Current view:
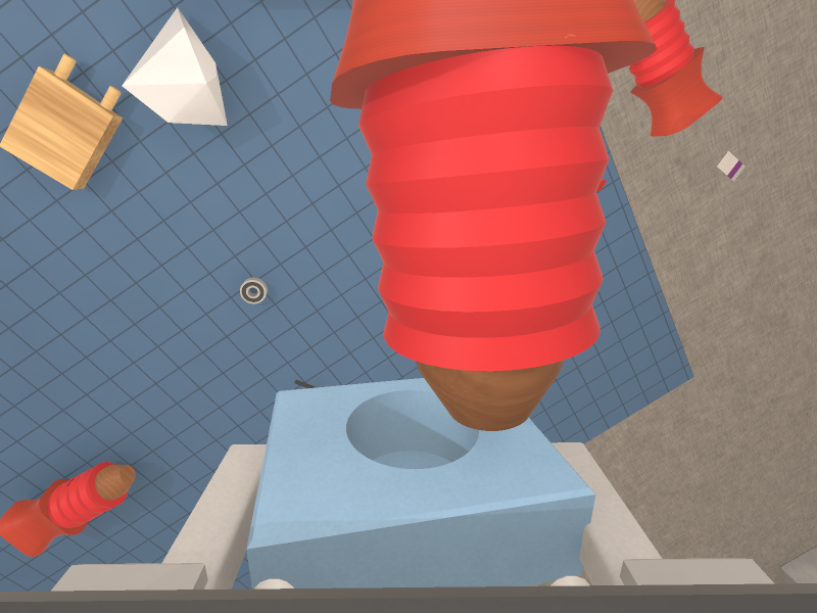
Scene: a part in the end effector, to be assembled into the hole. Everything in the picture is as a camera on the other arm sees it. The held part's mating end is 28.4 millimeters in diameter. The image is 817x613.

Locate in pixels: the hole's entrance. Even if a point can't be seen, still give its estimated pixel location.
(412, 423)

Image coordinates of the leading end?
(488, 406)

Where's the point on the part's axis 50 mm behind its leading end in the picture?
(479, 153)

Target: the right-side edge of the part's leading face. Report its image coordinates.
(530, 406)

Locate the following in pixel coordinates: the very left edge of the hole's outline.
(348, 418)

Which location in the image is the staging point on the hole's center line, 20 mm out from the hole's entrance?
(413, 341)

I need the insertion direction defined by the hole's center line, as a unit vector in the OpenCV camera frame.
[0.00, 0.95, 0.30]

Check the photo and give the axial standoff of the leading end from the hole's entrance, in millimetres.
7 mm

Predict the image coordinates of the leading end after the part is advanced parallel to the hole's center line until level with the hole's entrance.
(486, 437)

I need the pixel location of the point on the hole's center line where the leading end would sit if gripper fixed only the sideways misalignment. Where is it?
(412, 394)

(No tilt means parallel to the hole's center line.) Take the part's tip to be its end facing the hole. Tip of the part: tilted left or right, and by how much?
Right by 6°

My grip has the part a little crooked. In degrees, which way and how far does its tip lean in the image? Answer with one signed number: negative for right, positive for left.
-6°

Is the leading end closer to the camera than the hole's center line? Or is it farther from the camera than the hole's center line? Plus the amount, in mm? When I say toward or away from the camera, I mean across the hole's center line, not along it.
Closer, 3 mm

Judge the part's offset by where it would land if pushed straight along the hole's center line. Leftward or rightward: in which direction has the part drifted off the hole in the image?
Rightward

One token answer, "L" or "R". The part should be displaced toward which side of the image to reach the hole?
L
